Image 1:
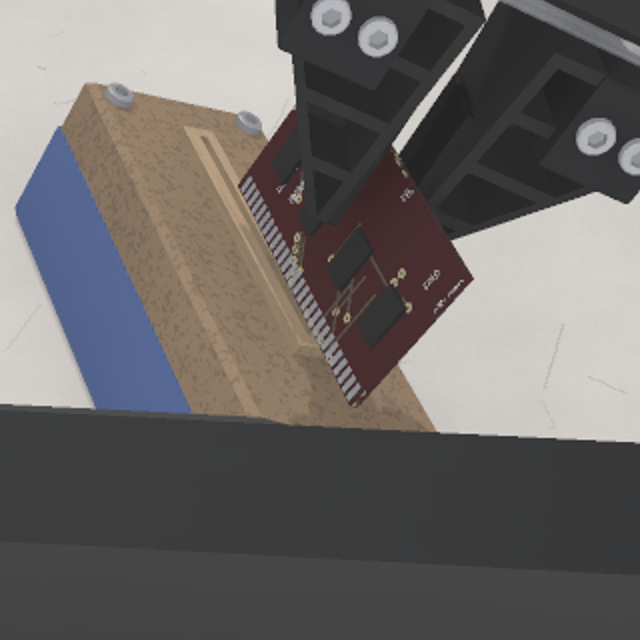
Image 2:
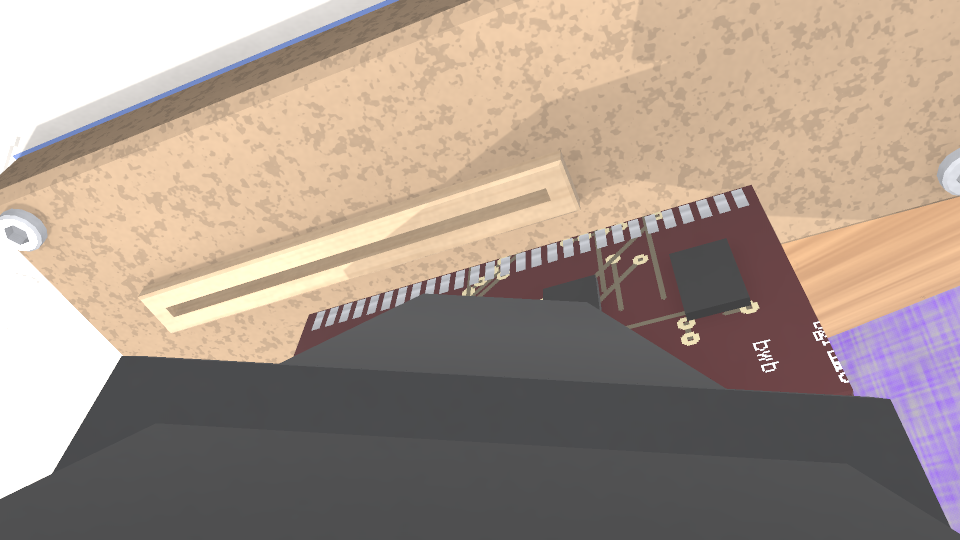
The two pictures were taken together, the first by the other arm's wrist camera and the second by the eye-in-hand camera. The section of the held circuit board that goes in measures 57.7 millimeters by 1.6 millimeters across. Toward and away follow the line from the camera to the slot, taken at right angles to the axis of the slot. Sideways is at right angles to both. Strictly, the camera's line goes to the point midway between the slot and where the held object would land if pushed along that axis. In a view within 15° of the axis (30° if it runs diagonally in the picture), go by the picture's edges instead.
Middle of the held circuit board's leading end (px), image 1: (293, 291)
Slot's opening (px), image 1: (254, 230)
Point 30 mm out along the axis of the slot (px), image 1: (337, 108)
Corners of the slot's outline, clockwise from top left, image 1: (200, 137), (208, 139), (314, 333), (306, 332)
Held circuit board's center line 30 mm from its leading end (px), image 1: (390, 168)
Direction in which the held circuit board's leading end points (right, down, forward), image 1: [-0.45, 0.61, 0.65]
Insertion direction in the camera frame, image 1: [-0.41, 0.63, 0.66]
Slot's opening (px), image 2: (343, 258)
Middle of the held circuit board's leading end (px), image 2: (514, 258)
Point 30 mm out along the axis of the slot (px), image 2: (283, 438)
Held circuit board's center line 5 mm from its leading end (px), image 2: (513, 283)
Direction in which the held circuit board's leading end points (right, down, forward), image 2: [0.04, -0.60, 0.80]
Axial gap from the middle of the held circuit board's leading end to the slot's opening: 4.7 mm
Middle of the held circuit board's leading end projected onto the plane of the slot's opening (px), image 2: (515, 236)
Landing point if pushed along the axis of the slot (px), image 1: (280, 309)
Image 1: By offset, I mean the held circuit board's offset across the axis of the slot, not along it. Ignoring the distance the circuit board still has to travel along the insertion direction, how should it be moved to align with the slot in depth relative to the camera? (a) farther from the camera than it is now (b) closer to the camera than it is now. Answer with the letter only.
a
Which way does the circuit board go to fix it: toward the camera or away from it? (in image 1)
Away from the camera, 19.5 mm.
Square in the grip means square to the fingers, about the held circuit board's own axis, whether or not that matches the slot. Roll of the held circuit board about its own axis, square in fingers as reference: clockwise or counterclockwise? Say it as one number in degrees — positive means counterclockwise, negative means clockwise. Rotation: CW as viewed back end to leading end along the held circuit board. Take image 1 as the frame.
23
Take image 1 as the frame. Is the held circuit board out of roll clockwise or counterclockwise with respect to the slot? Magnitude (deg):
Clockwise, 1°
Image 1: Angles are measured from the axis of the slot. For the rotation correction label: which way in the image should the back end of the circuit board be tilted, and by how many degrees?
Left, 2°
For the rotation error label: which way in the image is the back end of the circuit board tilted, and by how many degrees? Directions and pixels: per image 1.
Right, 2°
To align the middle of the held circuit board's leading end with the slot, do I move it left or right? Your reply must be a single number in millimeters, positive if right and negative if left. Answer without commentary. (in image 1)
-12.8
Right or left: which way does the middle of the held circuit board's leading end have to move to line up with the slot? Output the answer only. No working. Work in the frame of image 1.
Left
